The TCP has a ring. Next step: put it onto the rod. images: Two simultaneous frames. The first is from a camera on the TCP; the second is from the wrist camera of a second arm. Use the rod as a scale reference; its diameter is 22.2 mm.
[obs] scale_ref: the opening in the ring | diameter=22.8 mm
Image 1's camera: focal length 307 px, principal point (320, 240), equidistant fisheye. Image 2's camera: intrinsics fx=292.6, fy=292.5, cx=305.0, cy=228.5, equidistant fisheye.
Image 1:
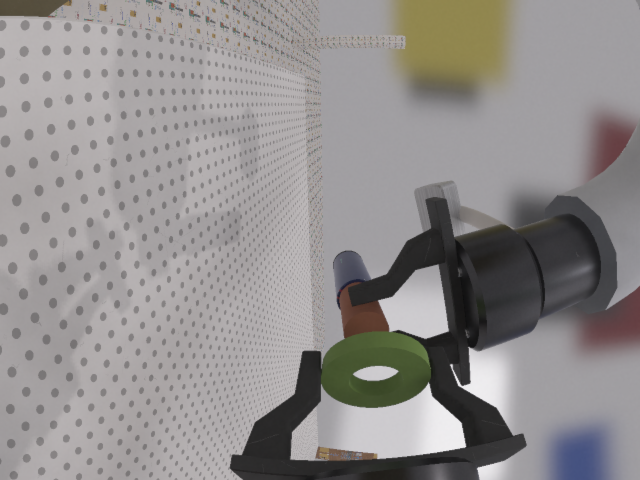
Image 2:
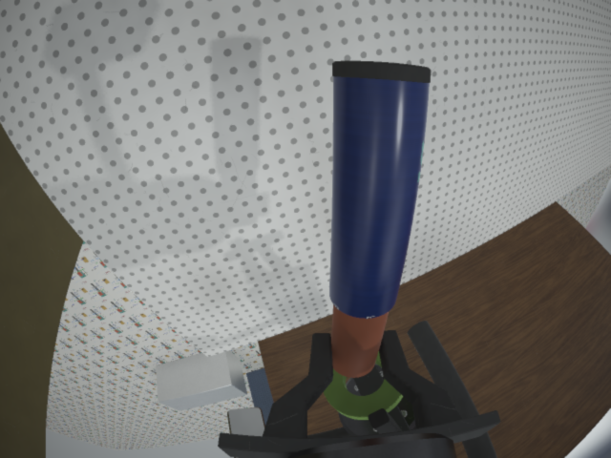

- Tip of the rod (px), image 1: (366, 332)
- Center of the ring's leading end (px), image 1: (375, 366)
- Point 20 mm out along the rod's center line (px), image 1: (372, 354)
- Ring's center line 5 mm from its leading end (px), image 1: (375, 375)
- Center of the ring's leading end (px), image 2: (363, 376)
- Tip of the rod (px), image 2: (352, 358)
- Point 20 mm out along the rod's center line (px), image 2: (349, 378)
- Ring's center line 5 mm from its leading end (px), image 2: (364, 378)
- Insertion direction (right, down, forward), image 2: [-0.02, -0.86, -0.52]
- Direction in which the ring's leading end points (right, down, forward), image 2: [-0.32, -0.72, -0.62]
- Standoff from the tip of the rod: 19 mm
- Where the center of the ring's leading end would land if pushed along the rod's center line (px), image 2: (368, 357)
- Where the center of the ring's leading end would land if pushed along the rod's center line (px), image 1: (369, 345)
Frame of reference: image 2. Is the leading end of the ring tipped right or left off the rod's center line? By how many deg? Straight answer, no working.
14 degrees left
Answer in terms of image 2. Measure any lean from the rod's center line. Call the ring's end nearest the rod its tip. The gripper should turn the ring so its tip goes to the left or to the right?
So the tip goes to the right.
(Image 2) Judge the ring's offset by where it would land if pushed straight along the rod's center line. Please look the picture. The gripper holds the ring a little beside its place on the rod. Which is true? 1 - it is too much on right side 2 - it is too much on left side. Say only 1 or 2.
1
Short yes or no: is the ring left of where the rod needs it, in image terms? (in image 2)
No
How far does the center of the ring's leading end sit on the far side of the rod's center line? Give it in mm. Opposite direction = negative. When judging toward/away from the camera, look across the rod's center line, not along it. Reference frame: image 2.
2
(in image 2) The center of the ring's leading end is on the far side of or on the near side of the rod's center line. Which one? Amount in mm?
2 mm to the far side
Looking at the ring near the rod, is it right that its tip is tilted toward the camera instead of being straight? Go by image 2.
Yes
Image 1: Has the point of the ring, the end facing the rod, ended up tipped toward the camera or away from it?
Toward the camera
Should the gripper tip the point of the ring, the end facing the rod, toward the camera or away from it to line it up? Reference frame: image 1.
Away from it
